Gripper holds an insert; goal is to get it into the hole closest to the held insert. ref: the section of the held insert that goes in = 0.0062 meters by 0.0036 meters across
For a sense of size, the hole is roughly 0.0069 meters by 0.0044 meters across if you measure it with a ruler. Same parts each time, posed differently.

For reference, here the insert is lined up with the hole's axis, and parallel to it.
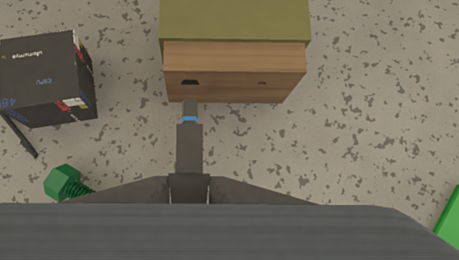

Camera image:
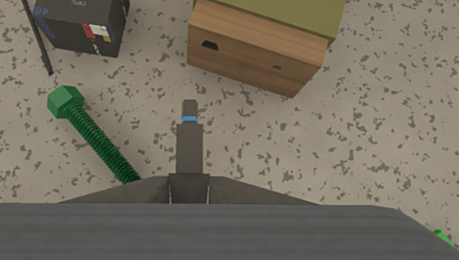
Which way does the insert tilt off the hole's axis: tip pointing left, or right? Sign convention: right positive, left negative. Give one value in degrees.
-18
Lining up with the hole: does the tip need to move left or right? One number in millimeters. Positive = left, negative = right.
0
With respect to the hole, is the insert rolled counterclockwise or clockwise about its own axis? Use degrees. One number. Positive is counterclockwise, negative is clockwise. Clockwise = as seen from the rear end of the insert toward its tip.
1
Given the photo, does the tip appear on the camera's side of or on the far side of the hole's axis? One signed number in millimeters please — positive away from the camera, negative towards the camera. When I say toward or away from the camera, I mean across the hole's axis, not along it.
0
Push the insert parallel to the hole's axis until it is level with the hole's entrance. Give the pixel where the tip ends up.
(210, 45)
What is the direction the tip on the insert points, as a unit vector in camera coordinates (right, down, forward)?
[0.01, -0.98, 0.22]
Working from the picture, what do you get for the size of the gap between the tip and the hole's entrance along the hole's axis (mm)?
25 mm

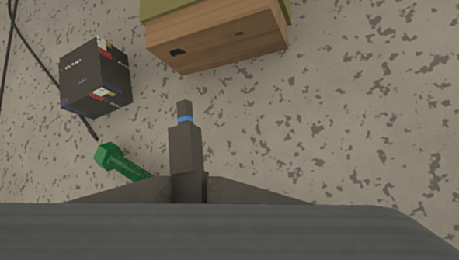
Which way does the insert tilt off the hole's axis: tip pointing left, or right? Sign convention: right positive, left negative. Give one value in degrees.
-3
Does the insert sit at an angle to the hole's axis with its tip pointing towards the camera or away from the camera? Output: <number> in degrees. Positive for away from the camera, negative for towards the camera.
4
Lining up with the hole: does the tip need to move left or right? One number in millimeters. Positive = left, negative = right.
2
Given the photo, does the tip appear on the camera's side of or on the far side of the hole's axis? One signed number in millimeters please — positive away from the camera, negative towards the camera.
-7
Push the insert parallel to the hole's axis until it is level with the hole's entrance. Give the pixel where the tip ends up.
(182, 43)
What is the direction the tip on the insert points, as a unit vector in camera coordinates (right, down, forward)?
[-0.07, -0.97, 0.25]
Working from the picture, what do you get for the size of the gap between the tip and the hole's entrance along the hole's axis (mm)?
24 mm

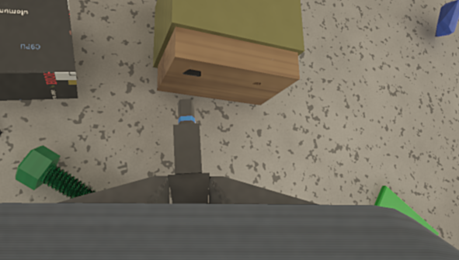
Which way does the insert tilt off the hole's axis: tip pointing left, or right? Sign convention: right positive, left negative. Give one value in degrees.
-3
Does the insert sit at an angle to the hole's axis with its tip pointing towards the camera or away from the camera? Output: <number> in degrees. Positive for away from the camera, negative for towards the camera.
-1
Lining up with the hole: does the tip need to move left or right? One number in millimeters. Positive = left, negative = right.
-3
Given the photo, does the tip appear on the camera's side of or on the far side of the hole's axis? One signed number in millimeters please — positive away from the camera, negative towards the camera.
1
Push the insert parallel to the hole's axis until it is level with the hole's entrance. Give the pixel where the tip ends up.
(185, 74)
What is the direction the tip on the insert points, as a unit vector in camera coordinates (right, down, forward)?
[-0.05, -0.98, 0.20]
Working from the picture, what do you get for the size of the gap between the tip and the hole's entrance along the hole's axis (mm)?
11 mm

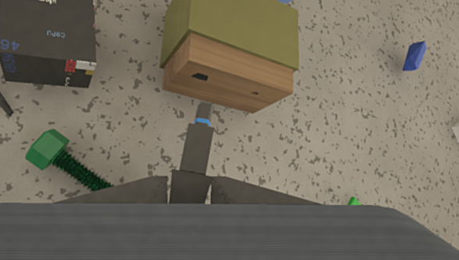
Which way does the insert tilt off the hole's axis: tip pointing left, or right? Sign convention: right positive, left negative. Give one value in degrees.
7
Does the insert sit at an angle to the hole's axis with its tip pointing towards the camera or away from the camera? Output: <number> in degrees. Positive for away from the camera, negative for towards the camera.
3
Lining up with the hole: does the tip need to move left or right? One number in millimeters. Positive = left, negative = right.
3
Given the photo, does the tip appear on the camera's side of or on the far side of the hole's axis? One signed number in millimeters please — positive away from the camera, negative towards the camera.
-5
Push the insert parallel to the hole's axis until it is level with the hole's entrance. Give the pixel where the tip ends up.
(207, 70)
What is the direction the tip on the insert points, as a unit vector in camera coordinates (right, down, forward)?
[0.18, -0.94, 0.29]
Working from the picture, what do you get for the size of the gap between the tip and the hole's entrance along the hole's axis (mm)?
14 mm

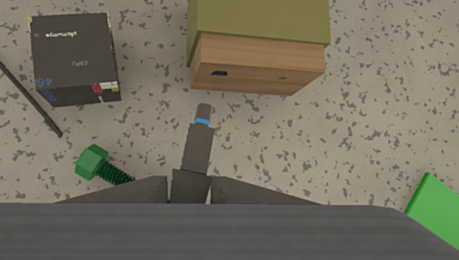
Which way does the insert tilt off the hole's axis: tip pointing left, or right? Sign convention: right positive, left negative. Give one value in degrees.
9
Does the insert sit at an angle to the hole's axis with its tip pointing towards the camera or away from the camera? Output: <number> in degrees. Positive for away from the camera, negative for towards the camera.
11
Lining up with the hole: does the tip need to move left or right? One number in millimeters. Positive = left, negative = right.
-6
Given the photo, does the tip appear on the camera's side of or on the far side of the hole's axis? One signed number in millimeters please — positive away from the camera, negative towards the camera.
-5
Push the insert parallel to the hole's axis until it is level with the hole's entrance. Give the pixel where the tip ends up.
(205, 67)
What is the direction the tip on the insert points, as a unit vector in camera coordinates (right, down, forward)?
[0.18, -0.93, 0.32]
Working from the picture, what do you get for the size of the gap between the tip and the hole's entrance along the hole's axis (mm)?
15 mm

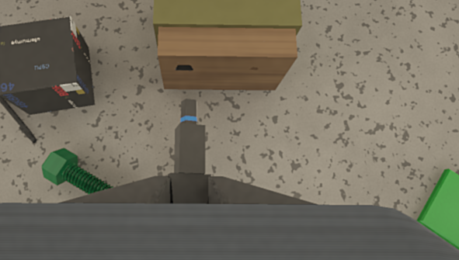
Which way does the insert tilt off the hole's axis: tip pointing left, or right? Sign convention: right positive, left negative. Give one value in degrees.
0
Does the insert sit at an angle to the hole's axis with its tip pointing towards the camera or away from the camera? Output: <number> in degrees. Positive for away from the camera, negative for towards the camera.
0
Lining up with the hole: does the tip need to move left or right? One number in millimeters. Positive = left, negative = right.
2
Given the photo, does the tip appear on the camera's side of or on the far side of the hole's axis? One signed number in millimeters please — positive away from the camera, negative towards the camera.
-2
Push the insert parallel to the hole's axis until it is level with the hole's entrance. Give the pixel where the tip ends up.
(190, 65)
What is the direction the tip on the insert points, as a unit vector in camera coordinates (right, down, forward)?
[0.01, -0.98, 0.21]
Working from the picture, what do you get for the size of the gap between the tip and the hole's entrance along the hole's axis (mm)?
14 mm

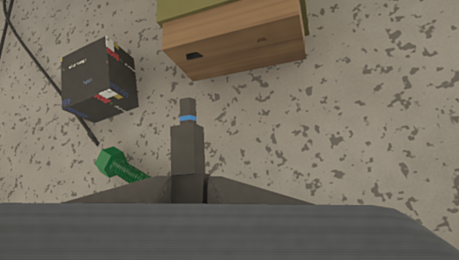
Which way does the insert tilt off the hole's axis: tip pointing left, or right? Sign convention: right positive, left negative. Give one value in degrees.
-2
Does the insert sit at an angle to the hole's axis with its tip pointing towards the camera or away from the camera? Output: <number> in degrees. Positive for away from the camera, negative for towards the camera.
-5
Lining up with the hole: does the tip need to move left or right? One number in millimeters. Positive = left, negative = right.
-2
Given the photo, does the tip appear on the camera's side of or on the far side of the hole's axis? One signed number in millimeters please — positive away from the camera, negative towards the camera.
-6
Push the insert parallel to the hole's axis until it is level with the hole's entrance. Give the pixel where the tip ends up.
(187, 47)
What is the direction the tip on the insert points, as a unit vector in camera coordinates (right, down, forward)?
[-0.03, -0.99, 0.15]
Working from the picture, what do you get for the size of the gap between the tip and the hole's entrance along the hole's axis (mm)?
21 mm
